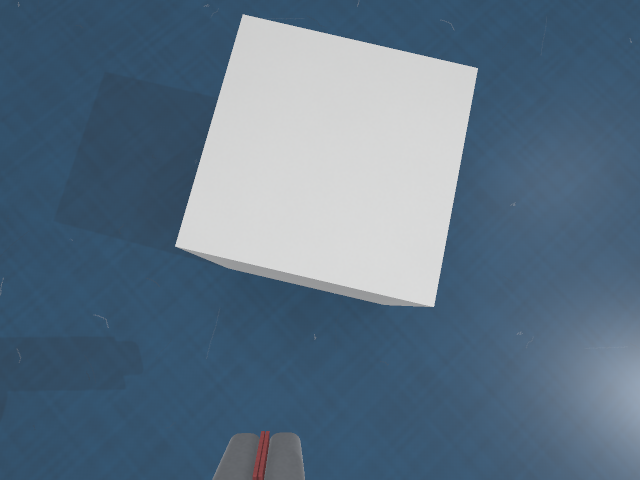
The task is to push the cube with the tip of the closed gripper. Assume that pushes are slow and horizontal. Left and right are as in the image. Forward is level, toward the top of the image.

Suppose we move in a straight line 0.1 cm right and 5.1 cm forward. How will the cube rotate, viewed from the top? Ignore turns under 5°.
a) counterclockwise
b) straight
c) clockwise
c

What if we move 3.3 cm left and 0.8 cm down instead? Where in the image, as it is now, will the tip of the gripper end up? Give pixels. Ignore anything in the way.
[135, 443]

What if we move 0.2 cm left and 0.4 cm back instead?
[254, 471]

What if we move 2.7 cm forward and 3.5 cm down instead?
[278, 323]
